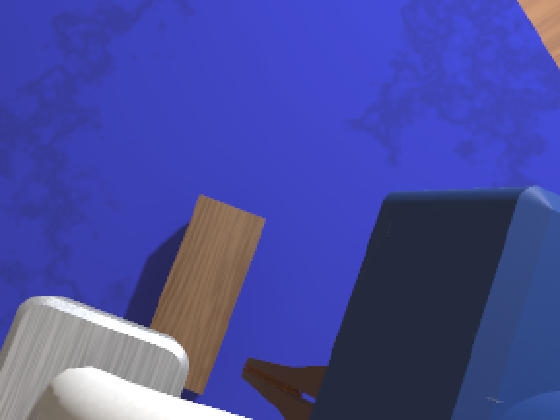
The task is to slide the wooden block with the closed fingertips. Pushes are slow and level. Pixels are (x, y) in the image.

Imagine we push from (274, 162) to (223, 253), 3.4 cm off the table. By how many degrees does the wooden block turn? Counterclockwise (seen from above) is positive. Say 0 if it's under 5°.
0
